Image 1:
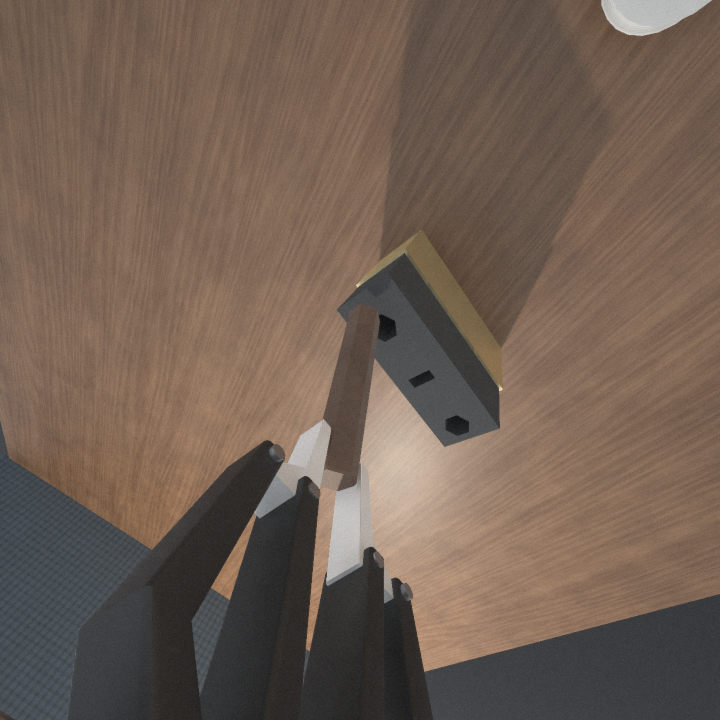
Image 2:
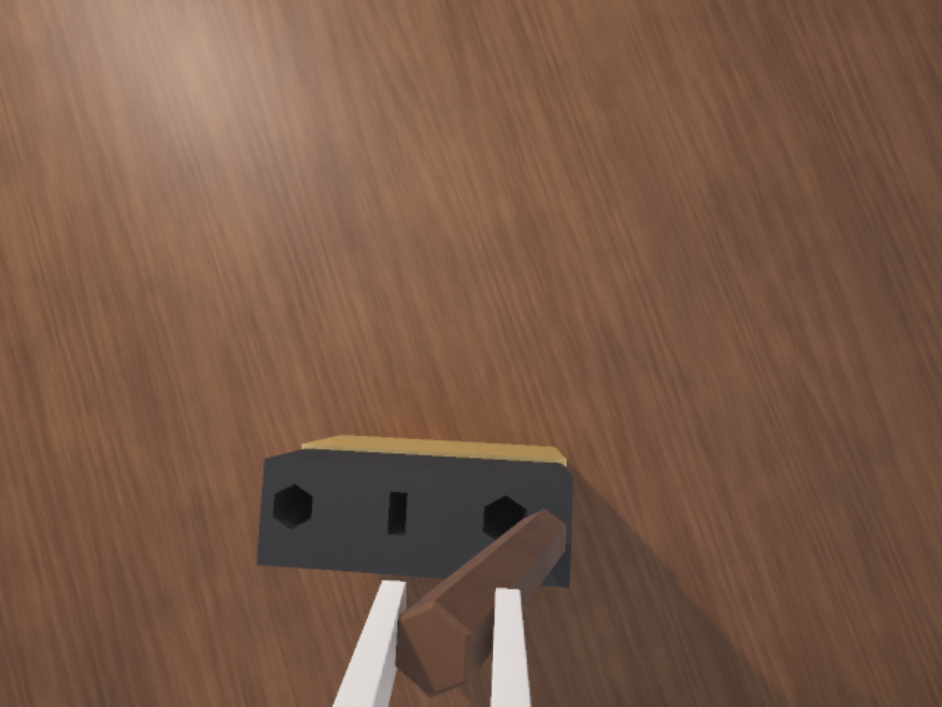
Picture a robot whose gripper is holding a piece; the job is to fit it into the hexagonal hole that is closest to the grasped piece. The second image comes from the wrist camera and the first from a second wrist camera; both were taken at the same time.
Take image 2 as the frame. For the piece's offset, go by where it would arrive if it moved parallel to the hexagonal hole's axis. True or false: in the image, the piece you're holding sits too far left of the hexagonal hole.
False
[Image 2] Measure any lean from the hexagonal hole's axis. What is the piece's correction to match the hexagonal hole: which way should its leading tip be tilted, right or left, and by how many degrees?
Left, 16 degrees
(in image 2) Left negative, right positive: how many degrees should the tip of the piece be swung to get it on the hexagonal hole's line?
-16°
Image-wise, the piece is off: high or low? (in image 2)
Low
